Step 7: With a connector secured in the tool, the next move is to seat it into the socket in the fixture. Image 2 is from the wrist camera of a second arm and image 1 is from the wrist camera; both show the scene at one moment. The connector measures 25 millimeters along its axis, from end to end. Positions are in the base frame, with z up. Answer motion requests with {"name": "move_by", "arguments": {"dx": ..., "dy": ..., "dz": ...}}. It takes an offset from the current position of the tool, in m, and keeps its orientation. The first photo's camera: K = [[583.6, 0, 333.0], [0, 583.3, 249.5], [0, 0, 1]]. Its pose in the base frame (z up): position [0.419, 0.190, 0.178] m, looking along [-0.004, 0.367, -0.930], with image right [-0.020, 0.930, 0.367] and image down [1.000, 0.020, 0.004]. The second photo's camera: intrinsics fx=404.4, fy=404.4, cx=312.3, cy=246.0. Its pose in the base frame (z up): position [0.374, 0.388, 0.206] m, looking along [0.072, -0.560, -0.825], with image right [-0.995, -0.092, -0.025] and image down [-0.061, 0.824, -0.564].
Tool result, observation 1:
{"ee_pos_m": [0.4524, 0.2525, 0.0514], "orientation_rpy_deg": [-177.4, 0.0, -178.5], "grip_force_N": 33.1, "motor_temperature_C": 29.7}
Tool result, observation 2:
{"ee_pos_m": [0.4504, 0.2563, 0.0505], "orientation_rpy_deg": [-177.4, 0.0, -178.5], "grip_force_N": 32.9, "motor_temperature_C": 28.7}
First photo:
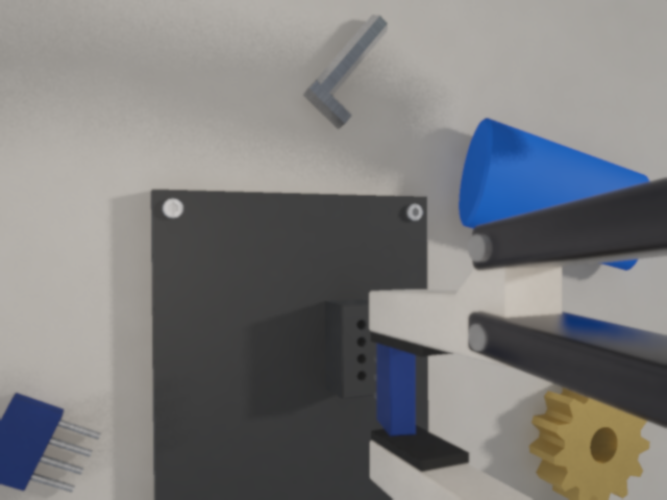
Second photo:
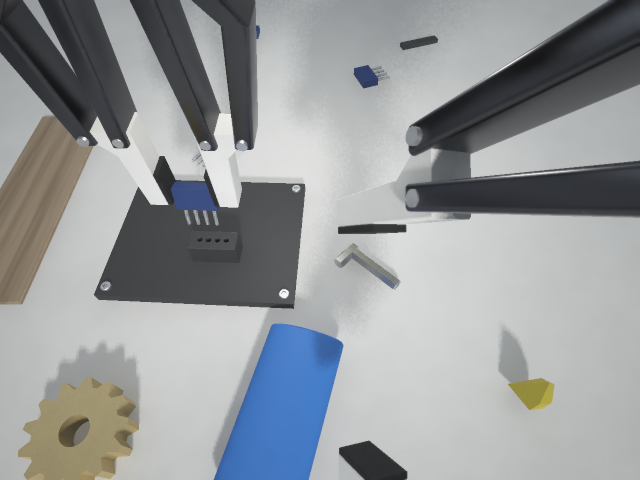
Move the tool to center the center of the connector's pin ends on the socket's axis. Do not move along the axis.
{"name": "move_by", "arguments": {"dx": -0.0025, "dy": 0.0012, "dz": 0.0000}}
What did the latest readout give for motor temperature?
28.7 C
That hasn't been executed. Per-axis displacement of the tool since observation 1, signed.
[-0.0020, 0.0038, -0.0009]
